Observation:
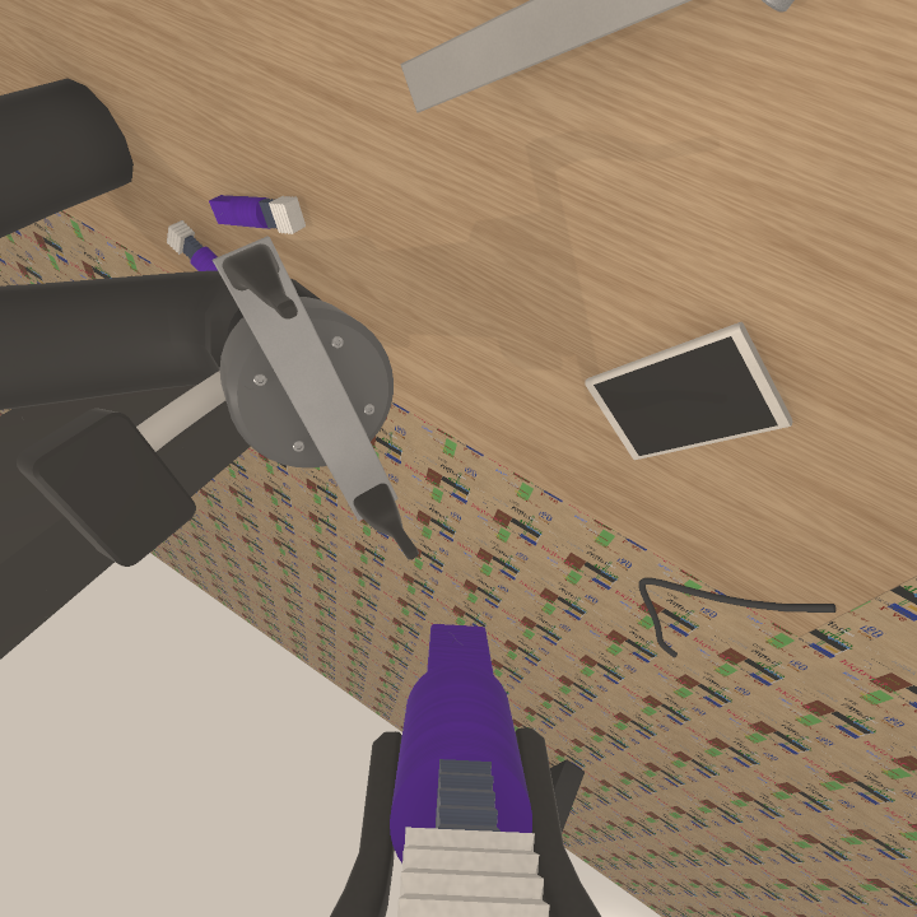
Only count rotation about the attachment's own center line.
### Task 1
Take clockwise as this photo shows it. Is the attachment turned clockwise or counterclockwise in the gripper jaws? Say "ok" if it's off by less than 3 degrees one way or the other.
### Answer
clockwise
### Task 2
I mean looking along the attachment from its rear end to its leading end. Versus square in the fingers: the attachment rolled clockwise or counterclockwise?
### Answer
clockwise
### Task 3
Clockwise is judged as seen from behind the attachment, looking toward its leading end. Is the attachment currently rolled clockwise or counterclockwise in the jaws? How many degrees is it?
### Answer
clockwise, 5 degrees
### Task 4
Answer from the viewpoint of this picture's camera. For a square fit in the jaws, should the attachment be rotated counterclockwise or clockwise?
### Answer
counterclockwise
